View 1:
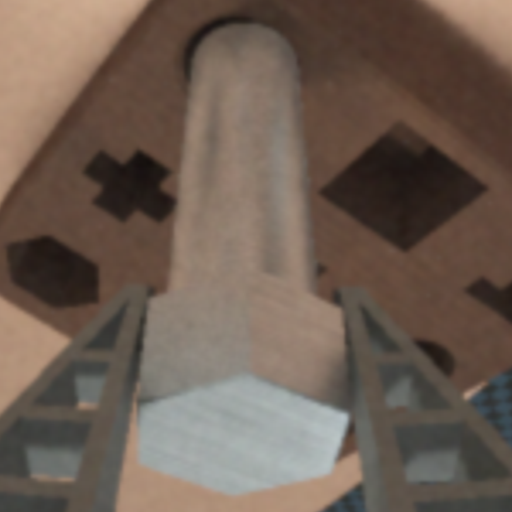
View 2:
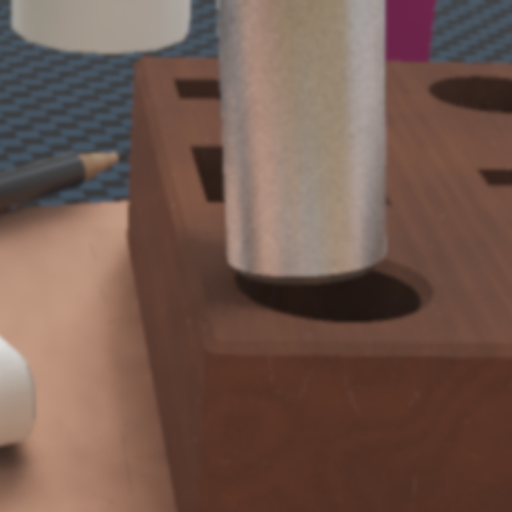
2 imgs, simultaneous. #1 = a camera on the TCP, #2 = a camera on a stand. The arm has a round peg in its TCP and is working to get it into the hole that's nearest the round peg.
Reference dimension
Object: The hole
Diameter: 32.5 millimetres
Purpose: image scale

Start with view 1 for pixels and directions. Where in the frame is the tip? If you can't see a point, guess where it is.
(245, 65)
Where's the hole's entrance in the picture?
(236, 71)
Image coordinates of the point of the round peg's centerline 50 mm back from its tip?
(243, 181)
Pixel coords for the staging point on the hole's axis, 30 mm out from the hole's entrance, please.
(217, 134)
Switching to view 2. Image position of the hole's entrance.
(333, 284)
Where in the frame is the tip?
(306, 266)
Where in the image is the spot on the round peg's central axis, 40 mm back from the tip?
(301, 44)
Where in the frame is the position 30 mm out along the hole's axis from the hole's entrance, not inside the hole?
(349, 126)
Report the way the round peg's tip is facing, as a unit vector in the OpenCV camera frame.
[0.07, 0.92, 0.38]
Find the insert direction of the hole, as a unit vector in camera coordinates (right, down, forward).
[-0.03, 0.87, 0.48]
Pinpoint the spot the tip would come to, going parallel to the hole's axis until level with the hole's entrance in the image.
(305, 285)
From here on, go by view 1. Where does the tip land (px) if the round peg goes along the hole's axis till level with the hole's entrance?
(247, 58)
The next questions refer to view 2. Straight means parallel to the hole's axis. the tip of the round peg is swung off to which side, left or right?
right
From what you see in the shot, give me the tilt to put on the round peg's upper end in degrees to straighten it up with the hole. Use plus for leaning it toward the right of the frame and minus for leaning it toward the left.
7°
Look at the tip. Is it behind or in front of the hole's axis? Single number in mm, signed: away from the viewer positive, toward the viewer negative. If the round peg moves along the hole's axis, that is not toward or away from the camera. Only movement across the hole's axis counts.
-1
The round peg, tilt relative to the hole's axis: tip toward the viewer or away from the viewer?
toward
